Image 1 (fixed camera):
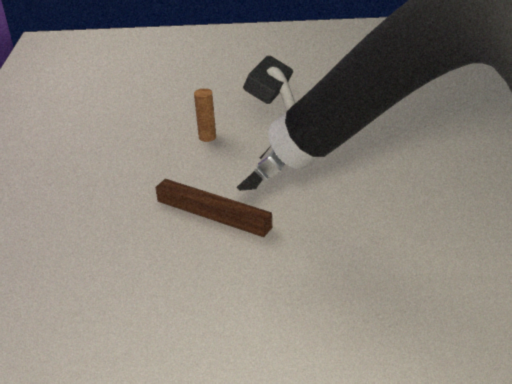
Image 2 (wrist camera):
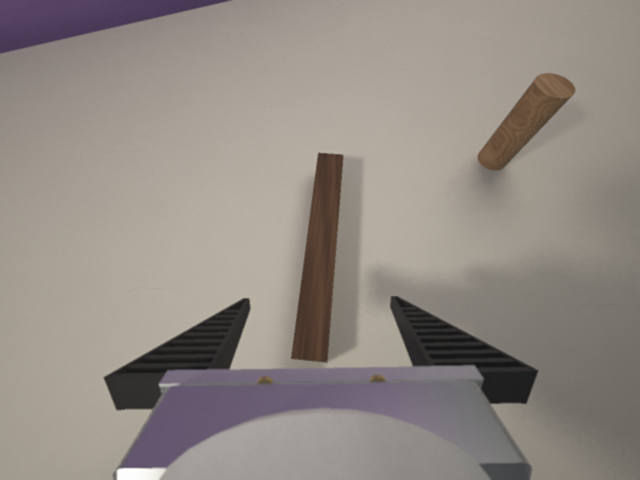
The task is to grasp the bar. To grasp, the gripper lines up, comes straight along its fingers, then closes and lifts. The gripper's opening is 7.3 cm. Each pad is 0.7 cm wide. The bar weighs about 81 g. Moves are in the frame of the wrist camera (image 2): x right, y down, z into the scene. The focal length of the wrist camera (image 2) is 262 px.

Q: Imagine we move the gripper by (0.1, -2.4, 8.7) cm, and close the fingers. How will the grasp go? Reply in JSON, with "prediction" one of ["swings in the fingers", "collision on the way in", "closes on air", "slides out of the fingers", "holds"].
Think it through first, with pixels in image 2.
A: Open fingertips: (278, 250) and (364, 249)
Their height above the table: 2.3 cm
Way in: clear.
The fingers overlap it by 1.0 cm from their tips.
Width at the pads: 2.6 cm
Once gripped, the pads press on it about 5° from head-on.
Weight: about 81 g
Center of mass: (321, 245)
The pads can hold that.
Answer: {"prediction": "holds"}

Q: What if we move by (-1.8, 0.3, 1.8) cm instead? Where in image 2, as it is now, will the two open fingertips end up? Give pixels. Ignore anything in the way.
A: (226, 301) and (350, 299)

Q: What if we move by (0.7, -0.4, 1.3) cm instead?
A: (268, 290) and (396, 288)

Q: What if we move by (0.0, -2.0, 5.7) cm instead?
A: (270, 257) and (369, 256)

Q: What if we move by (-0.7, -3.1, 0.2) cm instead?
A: (237, 244) and (375, 242)
